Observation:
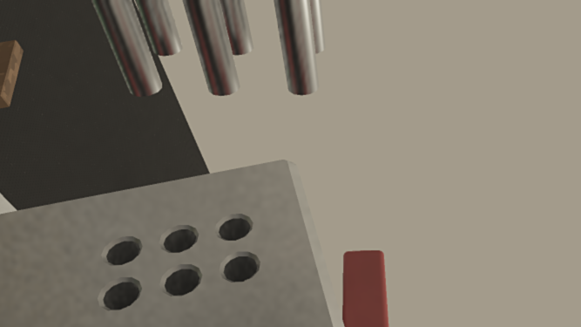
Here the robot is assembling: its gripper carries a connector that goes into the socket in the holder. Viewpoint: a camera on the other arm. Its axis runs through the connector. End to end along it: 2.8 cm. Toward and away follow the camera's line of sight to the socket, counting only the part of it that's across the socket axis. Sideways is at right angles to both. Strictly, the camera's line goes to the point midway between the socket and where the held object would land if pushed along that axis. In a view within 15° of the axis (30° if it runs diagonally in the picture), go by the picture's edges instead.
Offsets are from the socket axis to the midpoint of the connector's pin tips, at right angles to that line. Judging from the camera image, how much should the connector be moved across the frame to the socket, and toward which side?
13.2 mm toward the left
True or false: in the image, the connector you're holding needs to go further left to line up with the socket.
True
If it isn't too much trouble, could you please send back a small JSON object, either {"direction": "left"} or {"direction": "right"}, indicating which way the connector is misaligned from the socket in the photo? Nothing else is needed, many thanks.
{"direction": "right"}
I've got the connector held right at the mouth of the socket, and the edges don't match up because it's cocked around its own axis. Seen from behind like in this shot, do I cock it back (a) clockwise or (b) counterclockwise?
b
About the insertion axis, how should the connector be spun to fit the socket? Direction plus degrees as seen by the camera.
CCW 17°
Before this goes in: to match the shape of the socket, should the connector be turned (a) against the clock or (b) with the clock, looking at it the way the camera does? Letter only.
a
